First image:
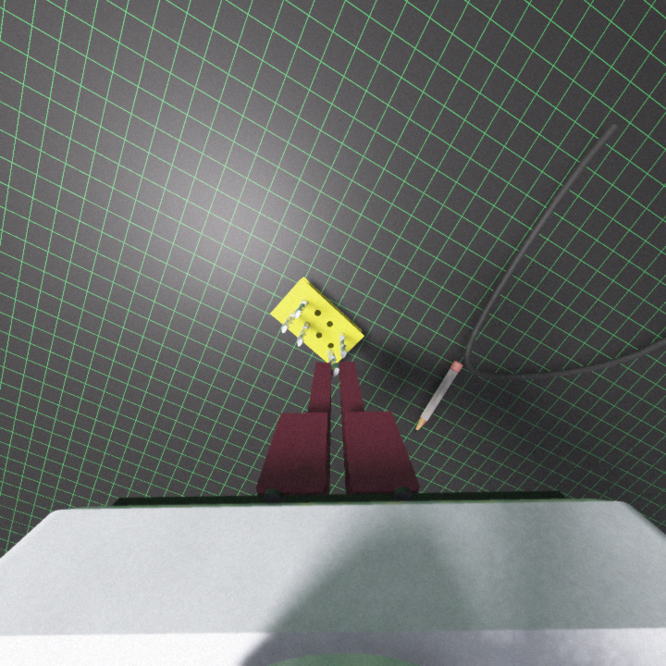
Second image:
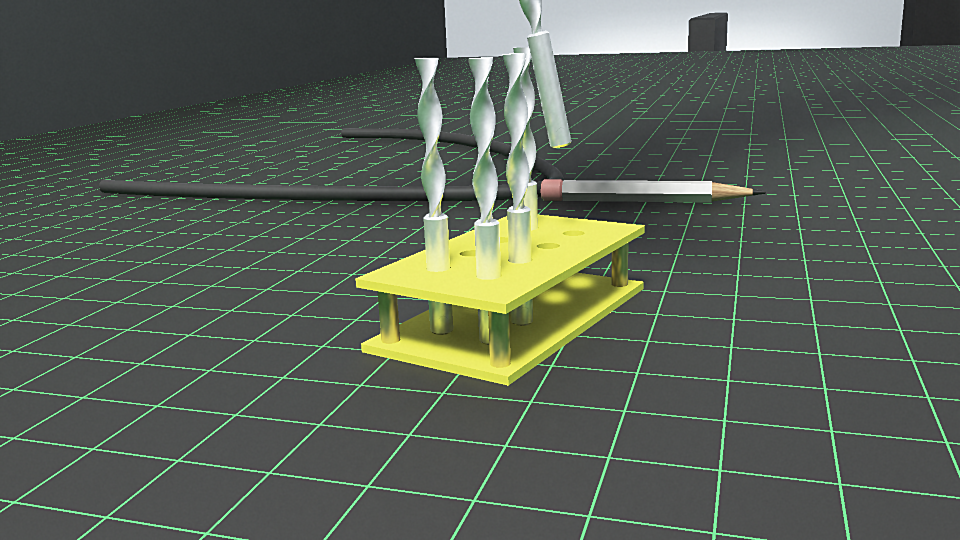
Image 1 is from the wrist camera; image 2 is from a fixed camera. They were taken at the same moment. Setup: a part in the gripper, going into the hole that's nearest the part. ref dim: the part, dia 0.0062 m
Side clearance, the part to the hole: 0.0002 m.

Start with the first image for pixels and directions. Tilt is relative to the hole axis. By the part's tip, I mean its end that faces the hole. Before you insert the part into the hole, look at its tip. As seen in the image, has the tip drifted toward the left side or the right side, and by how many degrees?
The left side, 3 degrees
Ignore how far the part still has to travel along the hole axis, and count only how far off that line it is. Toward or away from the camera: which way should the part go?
Away from the camera
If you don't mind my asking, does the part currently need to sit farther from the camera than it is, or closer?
farther
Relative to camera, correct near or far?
Far
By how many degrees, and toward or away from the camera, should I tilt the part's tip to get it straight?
11 degrees, toward the camera.
